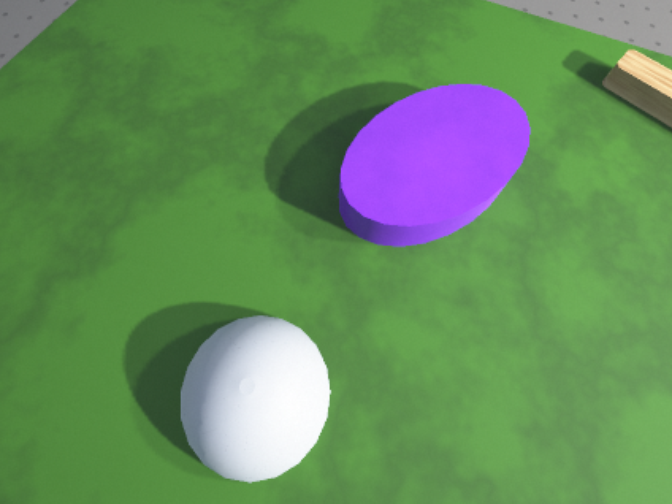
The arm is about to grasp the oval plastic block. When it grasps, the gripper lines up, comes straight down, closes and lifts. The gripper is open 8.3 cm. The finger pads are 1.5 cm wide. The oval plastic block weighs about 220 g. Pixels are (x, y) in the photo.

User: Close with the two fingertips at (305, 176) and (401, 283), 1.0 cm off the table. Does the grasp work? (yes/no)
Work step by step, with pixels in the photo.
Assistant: Way in: clear.
The fingers overlap it by 2.1 cm from their tips.
They only catch its edge, so the first finger pushes it aside.
Answer: no
